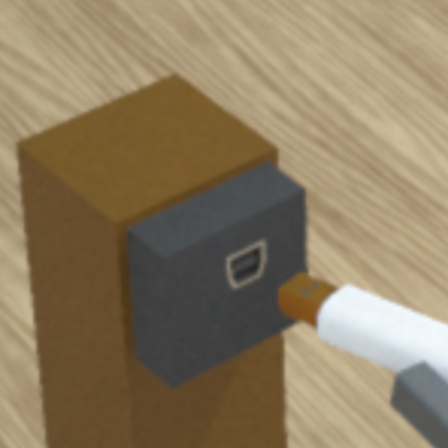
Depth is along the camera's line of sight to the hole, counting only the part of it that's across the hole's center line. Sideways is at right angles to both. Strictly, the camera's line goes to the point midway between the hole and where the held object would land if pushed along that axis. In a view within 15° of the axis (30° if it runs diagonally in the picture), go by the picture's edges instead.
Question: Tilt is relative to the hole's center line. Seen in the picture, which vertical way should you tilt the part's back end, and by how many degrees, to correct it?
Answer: Down, 13°
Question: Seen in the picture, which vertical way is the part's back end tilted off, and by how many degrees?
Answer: Up, 13°
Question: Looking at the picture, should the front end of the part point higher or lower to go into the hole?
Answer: higher
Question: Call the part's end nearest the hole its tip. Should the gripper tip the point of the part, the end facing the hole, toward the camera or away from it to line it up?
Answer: Away from it
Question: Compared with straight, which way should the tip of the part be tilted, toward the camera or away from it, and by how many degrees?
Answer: Away from the camera, 9°
